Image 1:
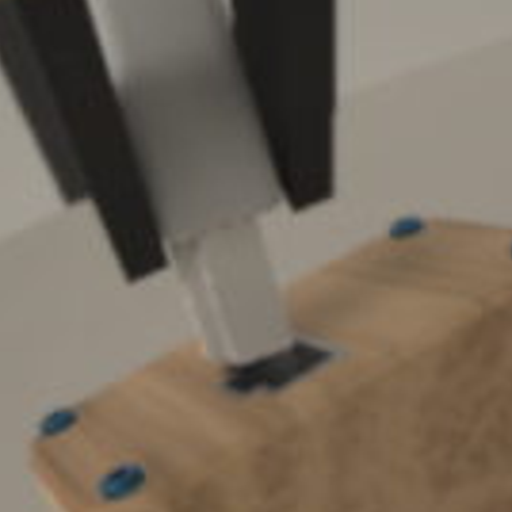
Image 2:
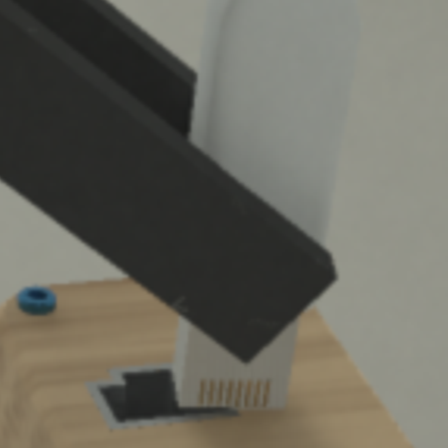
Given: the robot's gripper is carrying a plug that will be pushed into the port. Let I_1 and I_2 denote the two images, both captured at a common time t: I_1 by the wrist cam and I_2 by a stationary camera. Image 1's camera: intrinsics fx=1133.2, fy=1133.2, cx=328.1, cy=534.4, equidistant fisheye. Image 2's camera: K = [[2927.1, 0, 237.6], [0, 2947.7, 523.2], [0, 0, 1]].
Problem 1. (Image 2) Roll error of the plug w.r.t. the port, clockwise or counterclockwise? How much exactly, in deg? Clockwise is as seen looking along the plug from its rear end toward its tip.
12 degrees clockwise

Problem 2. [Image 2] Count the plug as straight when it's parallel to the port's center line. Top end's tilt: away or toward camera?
toward

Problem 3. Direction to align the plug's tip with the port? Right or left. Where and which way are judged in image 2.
Left

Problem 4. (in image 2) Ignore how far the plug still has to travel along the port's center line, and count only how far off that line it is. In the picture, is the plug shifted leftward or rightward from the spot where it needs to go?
It's shifted rightward.

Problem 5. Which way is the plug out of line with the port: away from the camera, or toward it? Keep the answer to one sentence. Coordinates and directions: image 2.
It is out of line away from the camera.

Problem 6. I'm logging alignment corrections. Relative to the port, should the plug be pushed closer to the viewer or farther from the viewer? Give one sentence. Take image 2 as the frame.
It should be pushed closer to the viewer.

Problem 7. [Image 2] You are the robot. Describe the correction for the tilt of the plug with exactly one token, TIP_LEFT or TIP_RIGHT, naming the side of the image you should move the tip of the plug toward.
TIP_RIGHT

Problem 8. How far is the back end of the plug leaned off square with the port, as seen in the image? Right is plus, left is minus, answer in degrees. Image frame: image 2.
2°

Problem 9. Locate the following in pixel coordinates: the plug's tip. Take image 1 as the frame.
(255, 344)

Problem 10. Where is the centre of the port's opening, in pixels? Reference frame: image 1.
(280, 362)

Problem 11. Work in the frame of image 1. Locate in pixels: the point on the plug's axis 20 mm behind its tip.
(202, 174)

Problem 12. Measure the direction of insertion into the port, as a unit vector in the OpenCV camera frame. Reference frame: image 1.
[0.36, 0.80, 0.47]

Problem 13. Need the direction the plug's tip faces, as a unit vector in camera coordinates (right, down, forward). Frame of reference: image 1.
[0.26, 0.85, 0.45]

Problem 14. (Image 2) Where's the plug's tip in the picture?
(228, 390)

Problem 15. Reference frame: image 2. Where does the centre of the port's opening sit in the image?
(161, 399)

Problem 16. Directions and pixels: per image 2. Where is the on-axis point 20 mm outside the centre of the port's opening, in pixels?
(176, 234)

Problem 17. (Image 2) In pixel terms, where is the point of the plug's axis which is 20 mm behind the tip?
(250, 238)

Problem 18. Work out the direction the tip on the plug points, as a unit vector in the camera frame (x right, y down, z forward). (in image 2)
[-0.12, 0.76, 0.64]

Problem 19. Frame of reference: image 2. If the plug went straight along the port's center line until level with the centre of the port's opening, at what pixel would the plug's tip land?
(227, 394)

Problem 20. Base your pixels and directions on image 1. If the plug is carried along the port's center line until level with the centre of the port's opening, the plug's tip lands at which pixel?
(257, 349)
